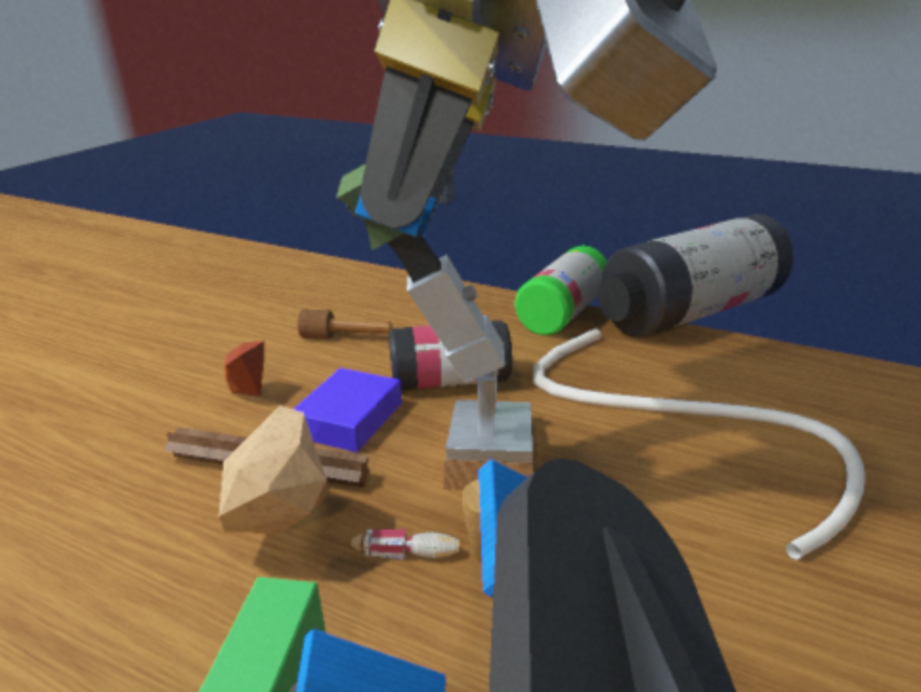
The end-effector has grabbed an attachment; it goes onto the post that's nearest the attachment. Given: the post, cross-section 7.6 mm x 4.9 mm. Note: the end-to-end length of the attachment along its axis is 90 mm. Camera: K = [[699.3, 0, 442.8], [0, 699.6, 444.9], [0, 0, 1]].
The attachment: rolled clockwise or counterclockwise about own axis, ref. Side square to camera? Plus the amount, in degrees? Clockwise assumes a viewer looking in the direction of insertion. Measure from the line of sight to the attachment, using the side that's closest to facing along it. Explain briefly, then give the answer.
Across its leading end, its midline runs from (463, 371) to (504, 354)
Square to the camera, that would run from (464, 375) to (503, 350)
So it's rolled about 18° clockwise
So: clockwise, 18°

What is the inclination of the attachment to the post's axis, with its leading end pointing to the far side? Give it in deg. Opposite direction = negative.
19

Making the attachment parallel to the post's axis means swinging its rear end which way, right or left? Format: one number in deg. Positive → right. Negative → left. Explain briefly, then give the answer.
Leading end at (483, 362)
50 mm back along its center line: (423, 267)
If it were straight, that would be at (486, 238)
The difference has a component of 60.8 px left
At about 2.66 px/mm, that's 60.8 / 2.66 = 22.9 mm
Its rear end leans asin(22.9 / 50) = 27° that way, so its leading end points right
So: 27

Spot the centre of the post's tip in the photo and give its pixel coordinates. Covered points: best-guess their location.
(487, 378)

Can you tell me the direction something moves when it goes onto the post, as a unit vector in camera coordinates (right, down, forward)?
[0.01, 0.90, 0.44]

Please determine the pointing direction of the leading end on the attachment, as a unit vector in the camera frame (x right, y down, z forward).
[0.48, 0.64, 0.61]

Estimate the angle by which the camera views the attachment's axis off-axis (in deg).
56°

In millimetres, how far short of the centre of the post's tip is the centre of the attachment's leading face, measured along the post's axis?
8.4 mm

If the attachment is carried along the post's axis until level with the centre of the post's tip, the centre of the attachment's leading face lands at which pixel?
(483, 381)
